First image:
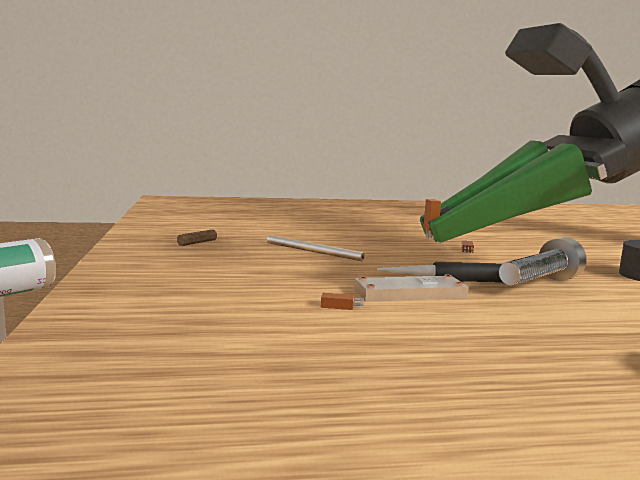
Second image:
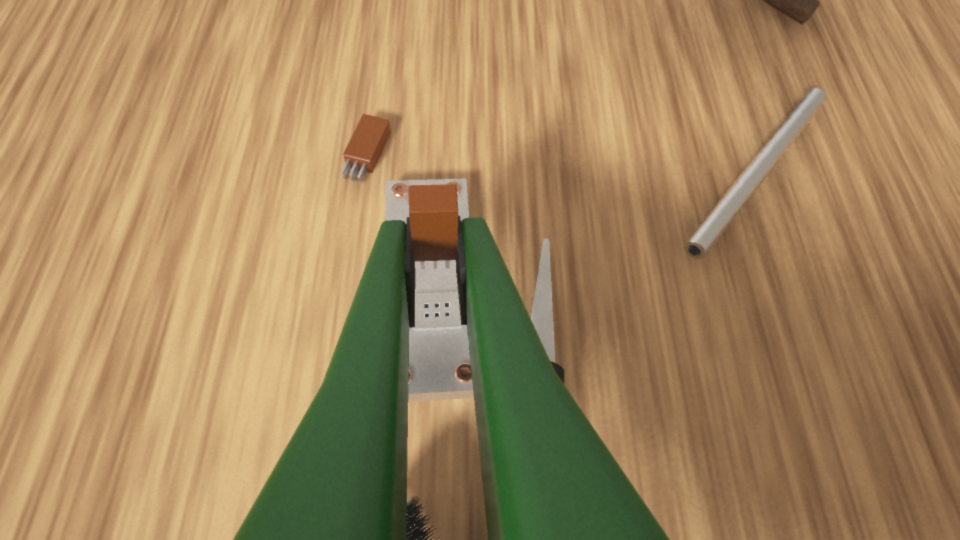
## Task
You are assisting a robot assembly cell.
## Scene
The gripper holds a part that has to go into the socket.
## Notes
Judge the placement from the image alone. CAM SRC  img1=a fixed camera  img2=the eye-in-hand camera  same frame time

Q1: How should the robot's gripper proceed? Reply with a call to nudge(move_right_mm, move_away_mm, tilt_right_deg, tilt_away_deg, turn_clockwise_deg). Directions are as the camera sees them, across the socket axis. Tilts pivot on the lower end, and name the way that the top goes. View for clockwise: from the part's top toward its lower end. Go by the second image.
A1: nudge(-0.1, 0.0, 0, 0, 0)

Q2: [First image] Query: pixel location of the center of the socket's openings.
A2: (426, 279)

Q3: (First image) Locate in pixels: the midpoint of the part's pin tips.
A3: (430, 238)

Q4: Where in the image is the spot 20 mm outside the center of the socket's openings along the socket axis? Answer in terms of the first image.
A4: (428, 255)

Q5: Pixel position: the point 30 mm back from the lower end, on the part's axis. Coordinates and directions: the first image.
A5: (433, 201)

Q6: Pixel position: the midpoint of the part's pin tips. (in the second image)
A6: (435, 261)

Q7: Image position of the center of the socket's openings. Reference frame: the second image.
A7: (436, 309)

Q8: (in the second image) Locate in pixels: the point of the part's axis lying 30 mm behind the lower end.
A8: (433, 200)

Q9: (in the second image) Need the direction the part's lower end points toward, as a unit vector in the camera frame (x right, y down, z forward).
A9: [-0.06, 0.47, 0.88]

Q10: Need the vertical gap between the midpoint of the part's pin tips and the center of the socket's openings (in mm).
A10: 33.5 mm

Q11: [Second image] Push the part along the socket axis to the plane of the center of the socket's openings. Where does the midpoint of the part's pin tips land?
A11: (437, 309)

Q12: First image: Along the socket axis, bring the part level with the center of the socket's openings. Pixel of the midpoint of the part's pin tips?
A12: (426, 279)
